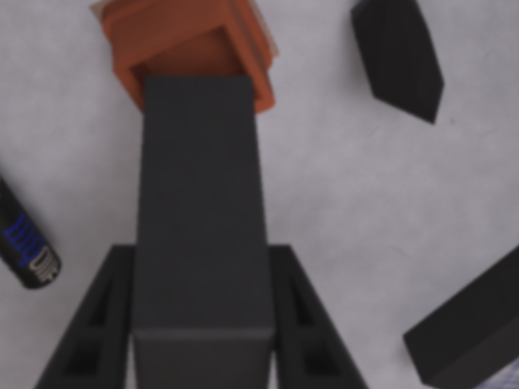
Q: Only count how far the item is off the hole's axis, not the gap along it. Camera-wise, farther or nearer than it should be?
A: Farther
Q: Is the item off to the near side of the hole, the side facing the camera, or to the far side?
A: far
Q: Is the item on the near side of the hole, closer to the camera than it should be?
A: No
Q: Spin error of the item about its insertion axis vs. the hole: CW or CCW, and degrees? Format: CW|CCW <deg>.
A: CW 25
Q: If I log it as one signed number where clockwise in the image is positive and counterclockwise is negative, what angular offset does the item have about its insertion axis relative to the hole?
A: 25°
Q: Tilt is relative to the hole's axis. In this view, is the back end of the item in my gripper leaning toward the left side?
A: Yes
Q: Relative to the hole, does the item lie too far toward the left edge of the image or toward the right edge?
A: It lies too far toward the left edge.
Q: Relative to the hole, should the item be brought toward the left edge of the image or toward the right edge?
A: It should be brought toward the right edge.
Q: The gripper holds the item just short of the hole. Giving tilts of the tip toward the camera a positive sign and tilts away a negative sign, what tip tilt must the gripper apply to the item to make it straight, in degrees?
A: +3°
